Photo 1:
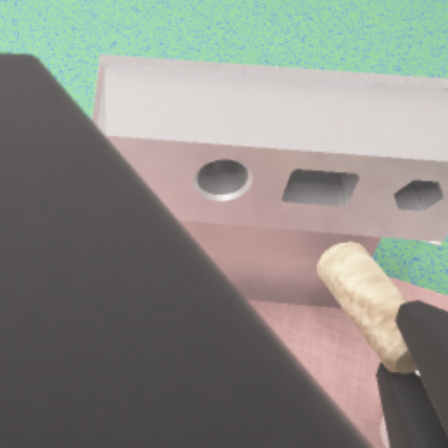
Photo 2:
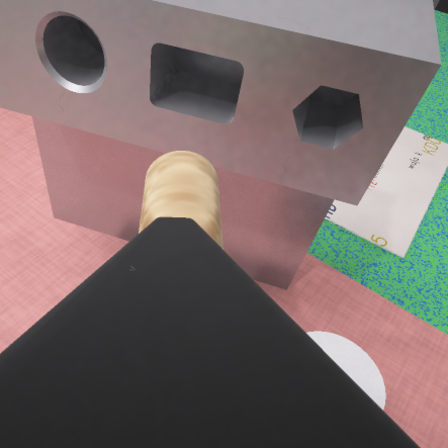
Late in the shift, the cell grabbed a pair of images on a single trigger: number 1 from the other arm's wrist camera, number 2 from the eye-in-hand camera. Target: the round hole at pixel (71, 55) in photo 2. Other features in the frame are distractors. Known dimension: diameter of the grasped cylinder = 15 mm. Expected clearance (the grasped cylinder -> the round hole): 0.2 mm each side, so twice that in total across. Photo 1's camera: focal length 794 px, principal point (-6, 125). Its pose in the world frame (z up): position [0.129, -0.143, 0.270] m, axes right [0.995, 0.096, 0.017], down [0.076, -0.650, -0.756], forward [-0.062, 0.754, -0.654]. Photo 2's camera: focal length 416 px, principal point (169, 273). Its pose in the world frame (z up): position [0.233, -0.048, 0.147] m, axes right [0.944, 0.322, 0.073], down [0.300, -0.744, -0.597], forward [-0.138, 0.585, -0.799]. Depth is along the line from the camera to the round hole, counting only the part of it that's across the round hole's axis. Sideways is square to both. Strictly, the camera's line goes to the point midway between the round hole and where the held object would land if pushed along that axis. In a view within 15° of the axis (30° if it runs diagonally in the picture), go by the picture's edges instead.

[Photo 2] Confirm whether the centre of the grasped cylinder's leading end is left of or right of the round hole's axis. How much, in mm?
33.6 mm right
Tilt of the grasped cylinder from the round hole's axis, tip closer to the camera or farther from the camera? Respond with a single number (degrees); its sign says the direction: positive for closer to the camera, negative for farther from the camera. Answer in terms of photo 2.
-14
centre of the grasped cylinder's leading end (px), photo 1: (337, 257)
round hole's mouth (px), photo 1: (222, 180)
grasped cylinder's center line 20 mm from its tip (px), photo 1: (376, 307)
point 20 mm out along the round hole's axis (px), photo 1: (231, 229)
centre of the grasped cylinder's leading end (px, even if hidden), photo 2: (181, 178)
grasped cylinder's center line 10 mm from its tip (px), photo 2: (180, 208)
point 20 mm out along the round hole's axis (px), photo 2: (24, 99)
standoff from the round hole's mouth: 18.3 mm
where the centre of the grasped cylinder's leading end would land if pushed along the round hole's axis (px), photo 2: (205, 131)
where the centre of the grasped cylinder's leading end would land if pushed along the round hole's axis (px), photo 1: (324, 212)
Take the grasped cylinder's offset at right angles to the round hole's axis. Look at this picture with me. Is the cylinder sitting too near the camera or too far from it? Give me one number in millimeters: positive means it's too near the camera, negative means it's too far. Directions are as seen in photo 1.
-22.0 mm
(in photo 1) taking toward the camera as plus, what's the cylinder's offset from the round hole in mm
-22.0 mm
